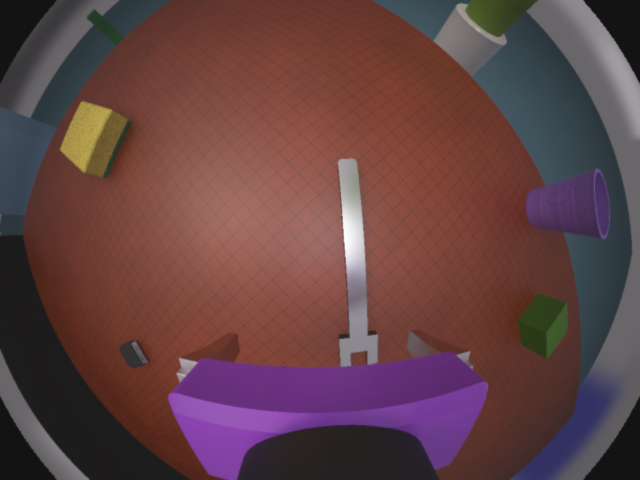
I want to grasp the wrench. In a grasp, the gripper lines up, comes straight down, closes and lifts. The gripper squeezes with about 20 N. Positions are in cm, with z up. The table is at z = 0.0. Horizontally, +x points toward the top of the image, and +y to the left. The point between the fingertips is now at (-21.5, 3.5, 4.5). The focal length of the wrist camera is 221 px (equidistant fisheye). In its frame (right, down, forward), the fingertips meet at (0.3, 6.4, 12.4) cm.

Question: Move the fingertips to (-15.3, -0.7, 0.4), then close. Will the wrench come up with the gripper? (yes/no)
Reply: yes
